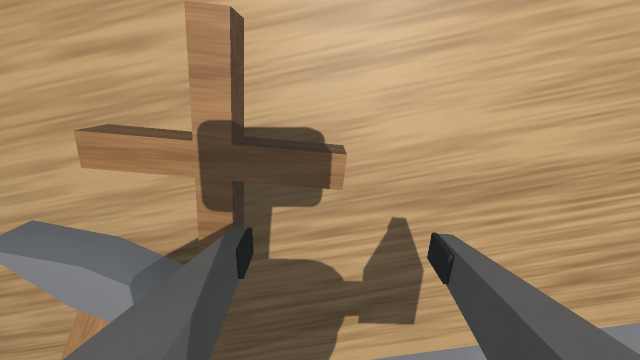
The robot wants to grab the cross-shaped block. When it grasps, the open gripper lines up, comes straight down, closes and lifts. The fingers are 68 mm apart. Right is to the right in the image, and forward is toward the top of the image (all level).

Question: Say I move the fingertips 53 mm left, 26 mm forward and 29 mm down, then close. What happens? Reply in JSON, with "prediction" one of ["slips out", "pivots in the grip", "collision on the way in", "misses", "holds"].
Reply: {"prediction": "collision on the way in"}

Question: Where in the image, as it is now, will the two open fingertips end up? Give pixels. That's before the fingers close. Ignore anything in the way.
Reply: (146, 156) and (296, 160)

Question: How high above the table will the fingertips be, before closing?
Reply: 9 mm
